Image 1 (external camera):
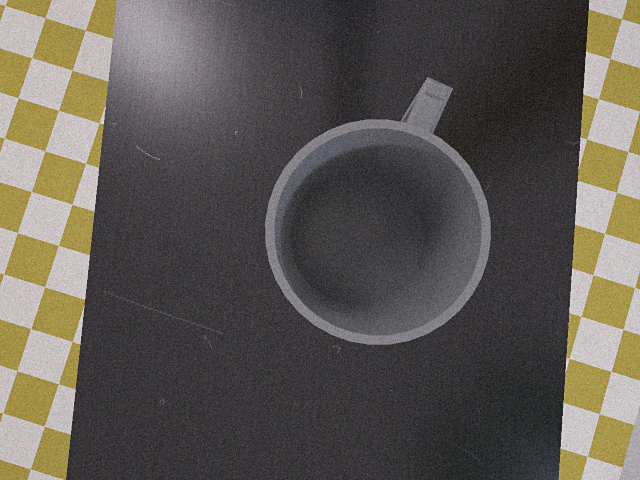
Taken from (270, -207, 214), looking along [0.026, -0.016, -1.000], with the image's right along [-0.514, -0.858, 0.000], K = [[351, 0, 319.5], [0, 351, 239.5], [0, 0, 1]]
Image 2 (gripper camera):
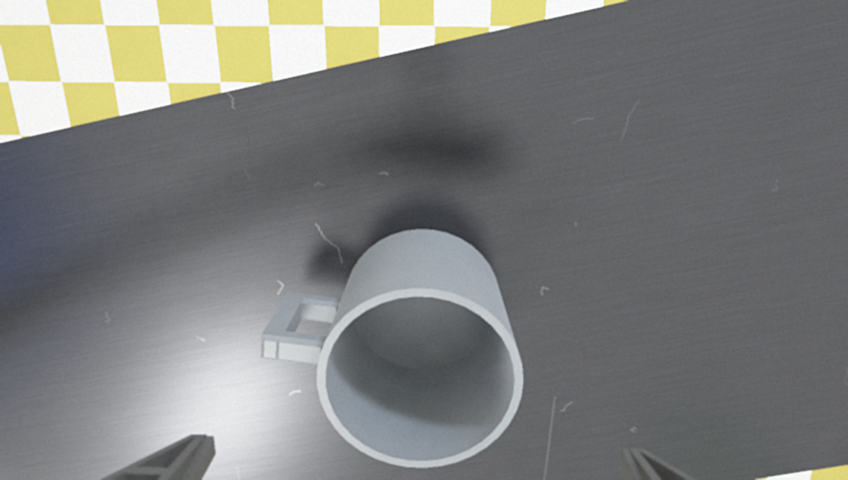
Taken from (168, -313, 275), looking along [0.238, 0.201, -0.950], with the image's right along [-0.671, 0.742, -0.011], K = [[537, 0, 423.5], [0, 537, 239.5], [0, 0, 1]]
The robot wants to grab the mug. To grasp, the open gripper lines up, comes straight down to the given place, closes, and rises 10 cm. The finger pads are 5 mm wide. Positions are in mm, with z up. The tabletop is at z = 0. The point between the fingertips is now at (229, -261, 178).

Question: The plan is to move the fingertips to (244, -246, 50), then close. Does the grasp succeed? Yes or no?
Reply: Yes

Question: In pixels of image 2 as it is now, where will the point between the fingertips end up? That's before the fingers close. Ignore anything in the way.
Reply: (425, 298)

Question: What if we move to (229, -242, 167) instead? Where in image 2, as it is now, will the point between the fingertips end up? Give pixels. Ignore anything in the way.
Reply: (477, 462)

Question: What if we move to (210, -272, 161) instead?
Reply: (439, 327)
